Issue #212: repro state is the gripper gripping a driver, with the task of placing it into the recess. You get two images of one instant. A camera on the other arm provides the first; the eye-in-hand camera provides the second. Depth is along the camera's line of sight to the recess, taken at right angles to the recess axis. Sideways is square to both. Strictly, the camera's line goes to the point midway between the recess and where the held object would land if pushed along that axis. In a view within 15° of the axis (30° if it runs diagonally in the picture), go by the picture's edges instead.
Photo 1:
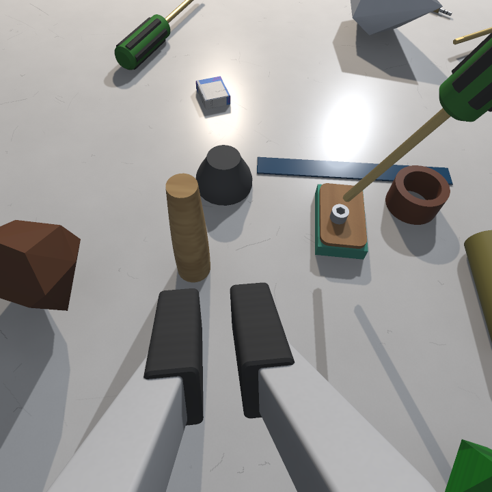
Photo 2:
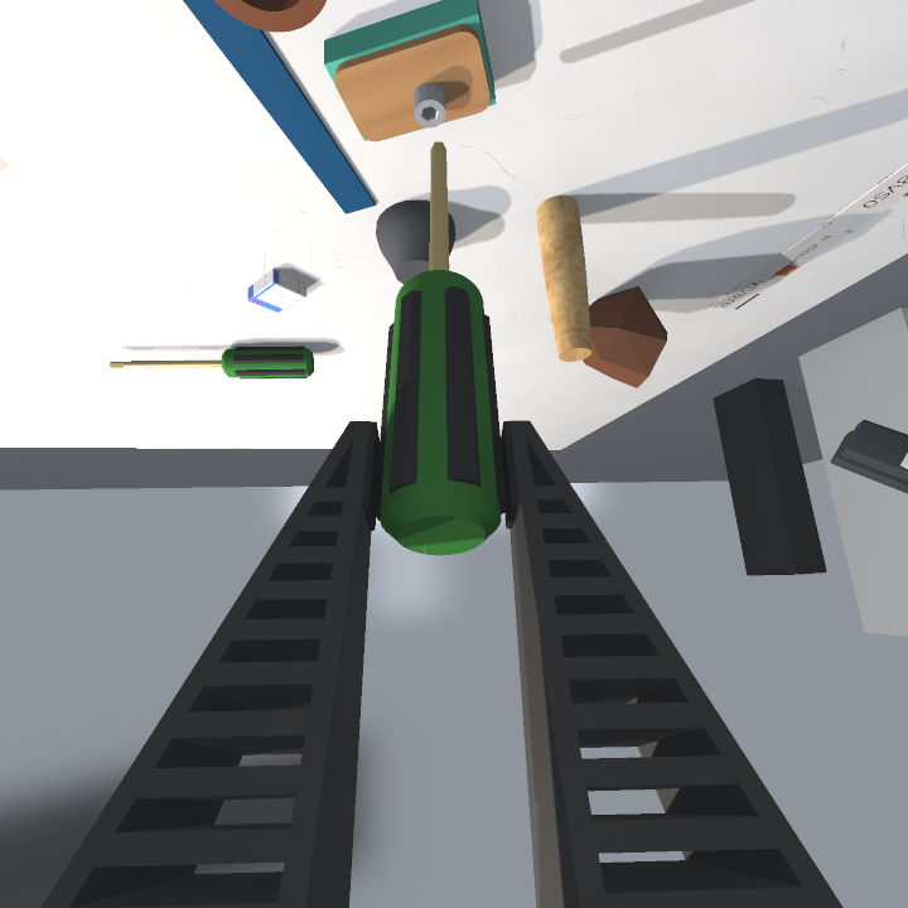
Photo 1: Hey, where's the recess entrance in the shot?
(340, 210)
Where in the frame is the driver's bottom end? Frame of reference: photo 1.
(345, 198)
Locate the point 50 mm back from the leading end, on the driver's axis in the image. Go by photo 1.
(403, 149)
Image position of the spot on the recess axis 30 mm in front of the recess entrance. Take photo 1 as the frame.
(352, 179)
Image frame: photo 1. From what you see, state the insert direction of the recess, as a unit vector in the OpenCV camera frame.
[-0.03, 0.54, 0.84]
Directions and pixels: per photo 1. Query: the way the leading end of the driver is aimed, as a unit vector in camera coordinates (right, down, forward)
[-0.38, 0.42, 0.83]
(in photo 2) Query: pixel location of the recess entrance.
(429, 114)
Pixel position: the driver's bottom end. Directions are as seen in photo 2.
(438, 148)
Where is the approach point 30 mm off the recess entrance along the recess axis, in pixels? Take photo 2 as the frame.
(434, 186)
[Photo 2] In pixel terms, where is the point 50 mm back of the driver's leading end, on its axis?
(439, 230)
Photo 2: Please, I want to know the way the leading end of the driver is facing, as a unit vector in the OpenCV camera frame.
[-0.02, -0.82, 0.57]
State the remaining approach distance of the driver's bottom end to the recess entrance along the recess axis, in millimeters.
15 mm
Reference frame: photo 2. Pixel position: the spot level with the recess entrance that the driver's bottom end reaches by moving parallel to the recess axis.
(436, 113)
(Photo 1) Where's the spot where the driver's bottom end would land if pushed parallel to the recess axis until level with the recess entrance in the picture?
(340, 213)
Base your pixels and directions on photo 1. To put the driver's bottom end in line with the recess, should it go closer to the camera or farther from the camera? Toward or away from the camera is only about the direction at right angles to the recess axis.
farther
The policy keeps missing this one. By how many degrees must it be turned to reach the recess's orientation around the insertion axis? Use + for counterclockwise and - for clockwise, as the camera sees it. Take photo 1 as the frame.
17°
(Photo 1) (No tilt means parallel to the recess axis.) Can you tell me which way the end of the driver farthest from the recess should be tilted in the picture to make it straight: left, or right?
Left
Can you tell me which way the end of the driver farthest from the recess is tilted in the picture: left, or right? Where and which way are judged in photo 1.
Right
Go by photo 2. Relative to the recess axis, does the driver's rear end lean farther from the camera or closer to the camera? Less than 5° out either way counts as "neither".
closer
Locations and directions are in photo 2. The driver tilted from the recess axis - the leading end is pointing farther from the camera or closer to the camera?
farther
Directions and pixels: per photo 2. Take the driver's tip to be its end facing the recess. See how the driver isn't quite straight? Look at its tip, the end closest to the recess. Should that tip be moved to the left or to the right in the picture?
Left
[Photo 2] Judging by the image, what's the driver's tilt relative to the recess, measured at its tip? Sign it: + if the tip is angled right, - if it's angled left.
2°
